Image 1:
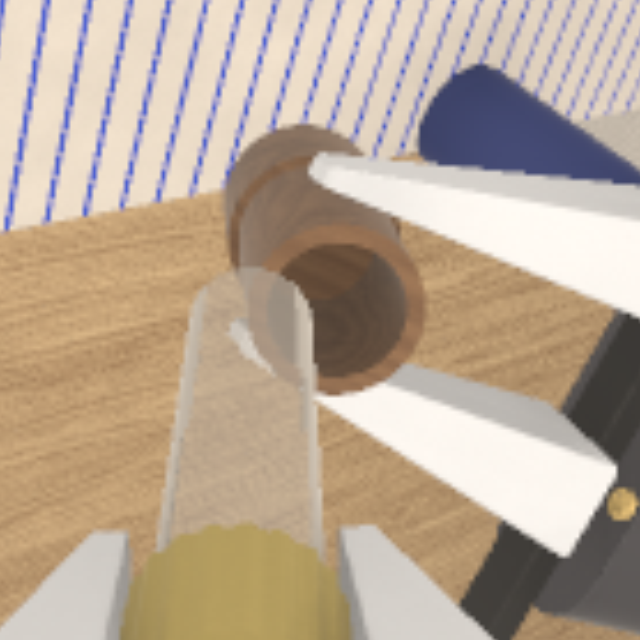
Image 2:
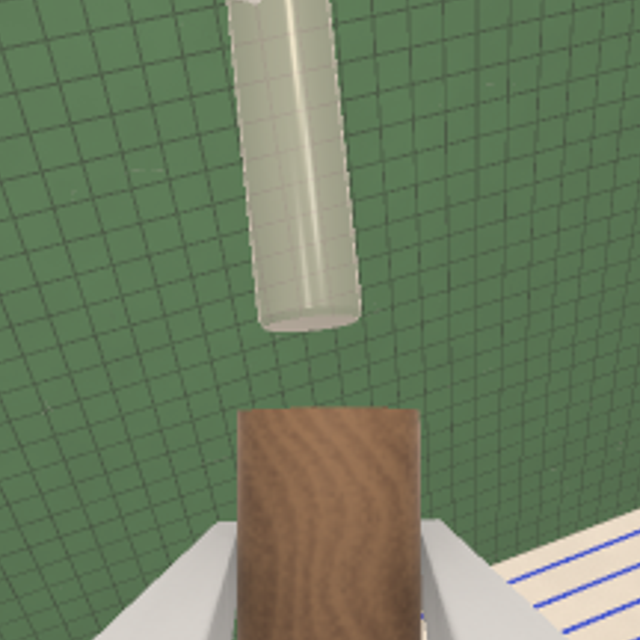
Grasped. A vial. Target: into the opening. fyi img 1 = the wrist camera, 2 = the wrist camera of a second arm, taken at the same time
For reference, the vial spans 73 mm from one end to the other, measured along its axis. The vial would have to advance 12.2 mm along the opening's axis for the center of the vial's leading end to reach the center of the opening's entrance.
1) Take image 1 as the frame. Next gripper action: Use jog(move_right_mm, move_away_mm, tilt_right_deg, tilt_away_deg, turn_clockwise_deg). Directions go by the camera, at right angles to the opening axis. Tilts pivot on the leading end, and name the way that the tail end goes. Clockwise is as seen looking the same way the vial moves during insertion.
jog(10.3, 5.3, 4, -4, 0)
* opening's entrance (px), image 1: (337, 311)
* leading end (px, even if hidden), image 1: (250, 321)
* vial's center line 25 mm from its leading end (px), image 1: (246, 419)
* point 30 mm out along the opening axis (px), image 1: (365, 399)
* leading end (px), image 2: (311, 324)
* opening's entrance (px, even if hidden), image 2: (328, 411)
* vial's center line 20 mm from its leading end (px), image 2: (296, 178)
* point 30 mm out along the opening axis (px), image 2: (327, 167)
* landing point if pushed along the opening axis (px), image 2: (311, 414)
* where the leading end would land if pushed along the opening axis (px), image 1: (246, 290)
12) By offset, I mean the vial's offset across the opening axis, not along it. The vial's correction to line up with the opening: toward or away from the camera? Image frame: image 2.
Toward
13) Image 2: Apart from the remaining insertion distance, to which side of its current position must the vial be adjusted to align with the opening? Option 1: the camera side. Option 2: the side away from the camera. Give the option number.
1
